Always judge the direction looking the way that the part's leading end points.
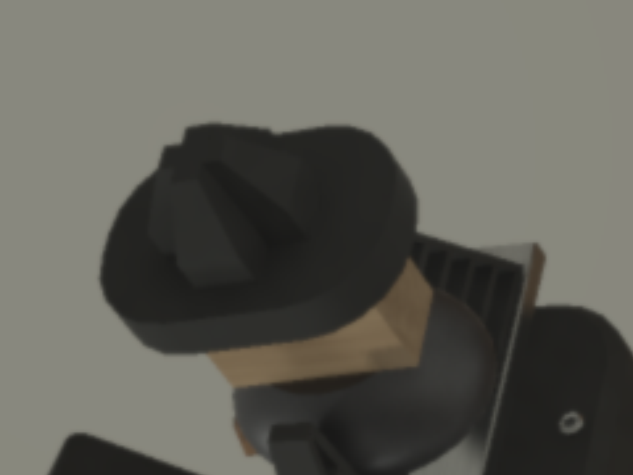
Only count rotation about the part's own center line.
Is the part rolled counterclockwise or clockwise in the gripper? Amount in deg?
3° clockwise
